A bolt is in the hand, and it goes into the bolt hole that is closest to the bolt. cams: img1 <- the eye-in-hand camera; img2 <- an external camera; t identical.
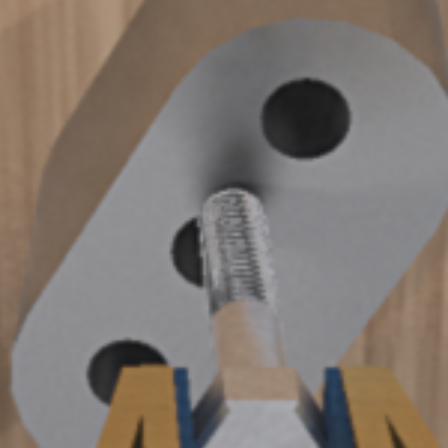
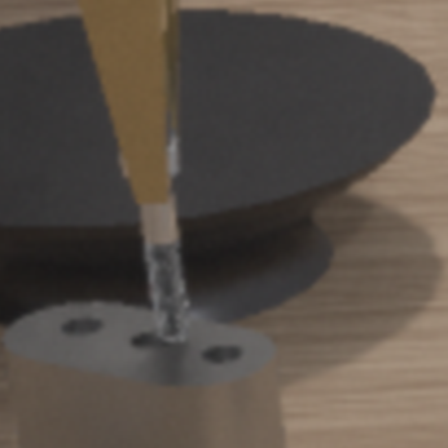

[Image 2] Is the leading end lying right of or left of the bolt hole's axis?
right
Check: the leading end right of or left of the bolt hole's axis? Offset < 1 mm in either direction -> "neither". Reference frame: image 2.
right
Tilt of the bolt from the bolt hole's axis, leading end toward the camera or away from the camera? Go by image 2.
away
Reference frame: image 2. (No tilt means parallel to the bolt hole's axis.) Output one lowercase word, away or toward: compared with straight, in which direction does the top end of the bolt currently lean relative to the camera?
toward
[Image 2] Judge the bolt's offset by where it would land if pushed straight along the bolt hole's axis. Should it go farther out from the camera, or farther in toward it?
Farther out from the camera, 1.8 mm.
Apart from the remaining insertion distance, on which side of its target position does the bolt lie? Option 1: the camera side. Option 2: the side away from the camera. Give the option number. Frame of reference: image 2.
1
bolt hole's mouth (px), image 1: (214, 251)
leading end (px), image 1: (232, 218)
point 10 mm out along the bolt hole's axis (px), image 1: (212, 319)
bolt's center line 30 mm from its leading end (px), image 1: (258, 441)
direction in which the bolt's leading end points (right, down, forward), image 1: [0.00, -0.52, 0.86]
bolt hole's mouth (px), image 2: (151, 340)
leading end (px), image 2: (173, 334)
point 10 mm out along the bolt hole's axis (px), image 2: (144, 279)
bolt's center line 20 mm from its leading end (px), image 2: (158, 214)
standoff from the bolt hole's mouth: 1.3 mm
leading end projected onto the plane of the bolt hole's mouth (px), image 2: (174, 342)
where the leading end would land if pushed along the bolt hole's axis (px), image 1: (232, 210)
